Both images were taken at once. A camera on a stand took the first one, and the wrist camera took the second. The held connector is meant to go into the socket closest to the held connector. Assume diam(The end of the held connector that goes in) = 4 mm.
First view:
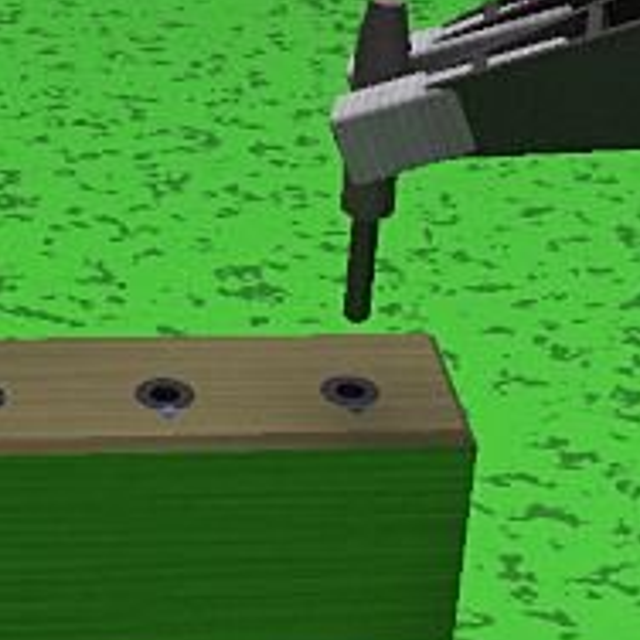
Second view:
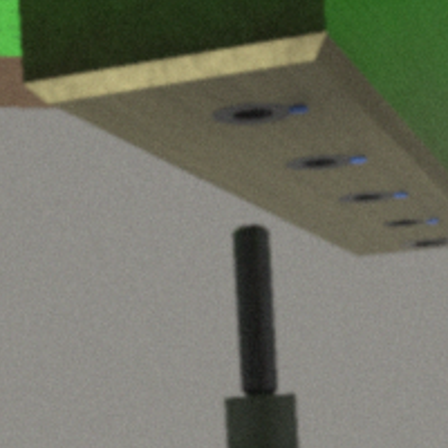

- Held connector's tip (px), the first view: [356, 318]
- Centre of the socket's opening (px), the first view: [350, 391]
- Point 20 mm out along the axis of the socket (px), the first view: [362, 271]
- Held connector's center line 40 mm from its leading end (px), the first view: [381, 67]
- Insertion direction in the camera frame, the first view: [-0.08, 0.90, 0.42]
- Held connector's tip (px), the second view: [250, 226]
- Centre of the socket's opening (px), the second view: [253, 113]
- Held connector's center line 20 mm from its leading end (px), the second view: [261, 414]
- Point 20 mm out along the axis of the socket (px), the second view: [263, 303]
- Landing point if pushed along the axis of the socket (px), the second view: [244, 115]
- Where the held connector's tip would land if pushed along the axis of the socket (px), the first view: [349, 387]
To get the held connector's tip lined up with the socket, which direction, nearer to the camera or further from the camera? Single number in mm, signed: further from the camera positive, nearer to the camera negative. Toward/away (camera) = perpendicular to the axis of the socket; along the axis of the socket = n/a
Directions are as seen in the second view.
-0.3
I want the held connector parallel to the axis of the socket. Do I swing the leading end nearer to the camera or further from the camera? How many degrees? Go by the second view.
0°
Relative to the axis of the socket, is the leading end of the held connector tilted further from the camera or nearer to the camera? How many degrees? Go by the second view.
0°
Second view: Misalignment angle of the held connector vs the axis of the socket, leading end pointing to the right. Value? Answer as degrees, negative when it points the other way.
0
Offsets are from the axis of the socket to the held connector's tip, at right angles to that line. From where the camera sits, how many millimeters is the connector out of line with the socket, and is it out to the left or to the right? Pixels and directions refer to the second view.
0.9 mm, to the left
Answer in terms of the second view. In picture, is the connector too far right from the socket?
No
